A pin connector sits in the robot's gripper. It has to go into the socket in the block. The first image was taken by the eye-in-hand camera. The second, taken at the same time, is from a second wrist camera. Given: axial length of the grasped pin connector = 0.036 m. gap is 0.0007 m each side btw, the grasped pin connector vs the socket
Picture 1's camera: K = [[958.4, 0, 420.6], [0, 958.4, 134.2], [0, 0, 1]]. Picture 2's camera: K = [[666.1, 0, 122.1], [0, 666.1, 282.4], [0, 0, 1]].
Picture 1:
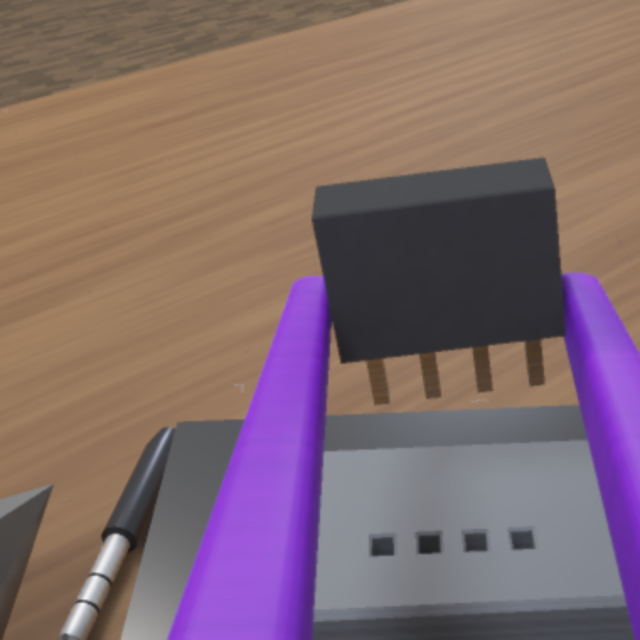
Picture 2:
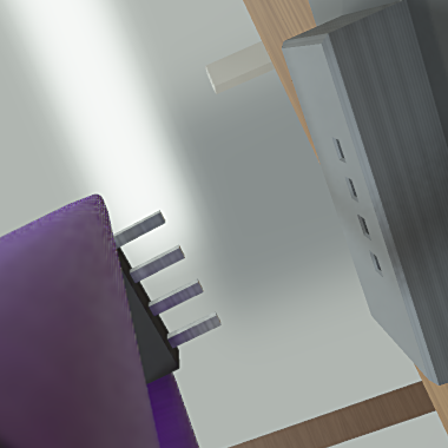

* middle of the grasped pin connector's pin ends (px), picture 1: (459, 389)
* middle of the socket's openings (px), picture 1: (452, 541)
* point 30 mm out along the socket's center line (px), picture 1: (451, 407)
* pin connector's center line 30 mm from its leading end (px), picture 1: (436, 224)
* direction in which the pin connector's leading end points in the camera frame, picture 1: [0.12, 0.89, 0.43]
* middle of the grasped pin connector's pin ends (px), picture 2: (191, 268)
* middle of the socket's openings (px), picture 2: (358, 208)
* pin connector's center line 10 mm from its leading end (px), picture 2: (146, 290)
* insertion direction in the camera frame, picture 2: [0.92, -0.36, -0.15]
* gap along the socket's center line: 33.8 mm
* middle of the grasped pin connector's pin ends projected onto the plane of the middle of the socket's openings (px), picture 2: (356, 203)
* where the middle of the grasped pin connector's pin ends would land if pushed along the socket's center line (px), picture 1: (459, 542)

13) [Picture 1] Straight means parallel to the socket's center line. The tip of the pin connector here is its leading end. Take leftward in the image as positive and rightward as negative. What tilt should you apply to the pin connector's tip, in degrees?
6°

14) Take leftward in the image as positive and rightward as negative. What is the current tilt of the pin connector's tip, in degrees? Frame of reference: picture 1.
-6°

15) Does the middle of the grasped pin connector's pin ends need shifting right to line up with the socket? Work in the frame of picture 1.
no

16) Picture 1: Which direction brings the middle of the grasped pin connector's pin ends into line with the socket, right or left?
left

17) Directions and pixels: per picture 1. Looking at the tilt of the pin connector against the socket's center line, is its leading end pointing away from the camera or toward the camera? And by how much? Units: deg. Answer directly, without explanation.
toward, 1°
